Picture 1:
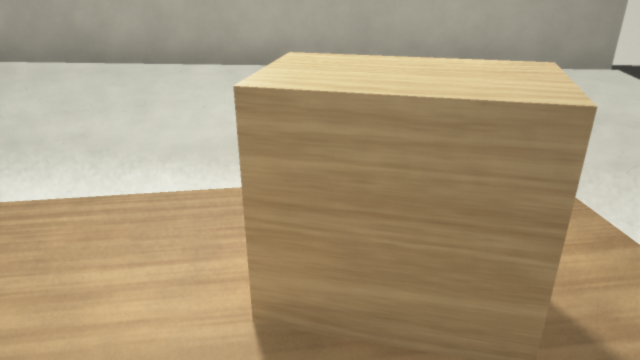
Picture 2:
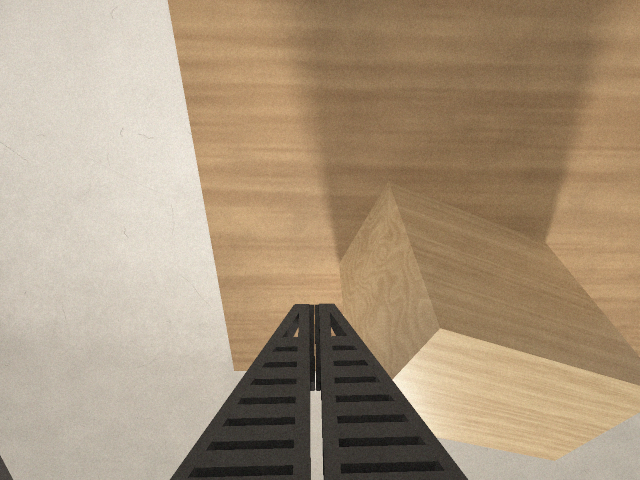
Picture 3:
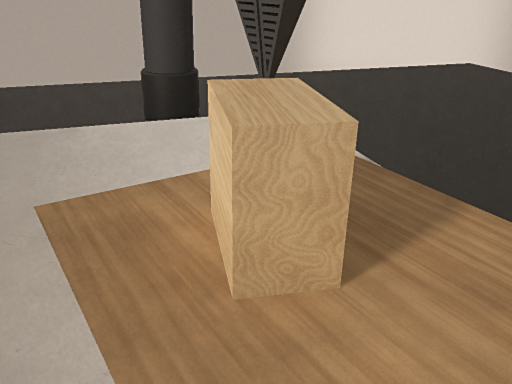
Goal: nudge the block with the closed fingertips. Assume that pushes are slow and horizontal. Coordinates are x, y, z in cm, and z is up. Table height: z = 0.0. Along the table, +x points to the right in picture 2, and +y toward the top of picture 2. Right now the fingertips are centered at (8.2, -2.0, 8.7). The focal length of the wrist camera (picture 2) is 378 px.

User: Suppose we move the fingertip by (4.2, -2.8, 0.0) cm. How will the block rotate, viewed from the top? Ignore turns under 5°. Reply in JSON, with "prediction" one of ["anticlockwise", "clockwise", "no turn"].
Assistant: {"prediction": "no turn"}
